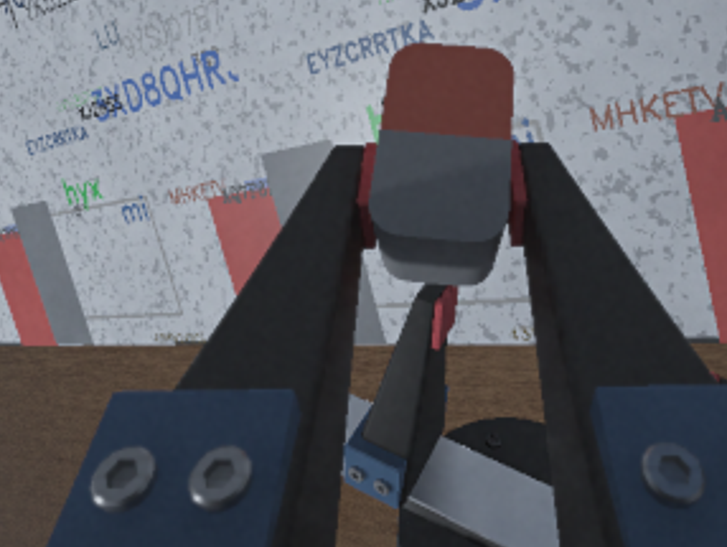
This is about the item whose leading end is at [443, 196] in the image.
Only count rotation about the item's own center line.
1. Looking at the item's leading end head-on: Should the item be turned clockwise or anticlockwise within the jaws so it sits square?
clockwise

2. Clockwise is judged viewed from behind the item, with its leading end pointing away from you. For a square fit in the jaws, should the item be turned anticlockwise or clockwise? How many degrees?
anticlockwise, 6°

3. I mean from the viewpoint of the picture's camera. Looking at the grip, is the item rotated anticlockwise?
no

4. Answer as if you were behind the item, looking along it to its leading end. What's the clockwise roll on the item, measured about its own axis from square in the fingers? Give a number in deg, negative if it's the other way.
6

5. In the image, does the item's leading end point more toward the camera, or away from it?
away
